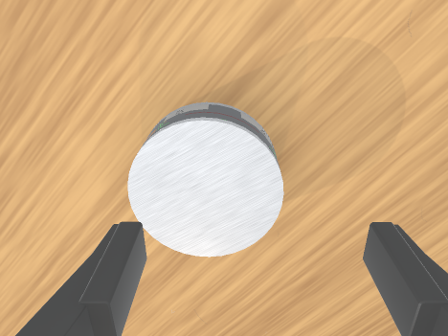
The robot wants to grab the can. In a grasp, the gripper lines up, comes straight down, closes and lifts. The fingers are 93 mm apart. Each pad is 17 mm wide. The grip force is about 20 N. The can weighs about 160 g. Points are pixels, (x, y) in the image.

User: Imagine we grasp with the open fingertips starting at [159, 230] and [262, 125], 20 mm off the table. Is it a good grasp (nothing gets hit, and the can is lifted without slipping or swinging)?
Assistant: Yes.
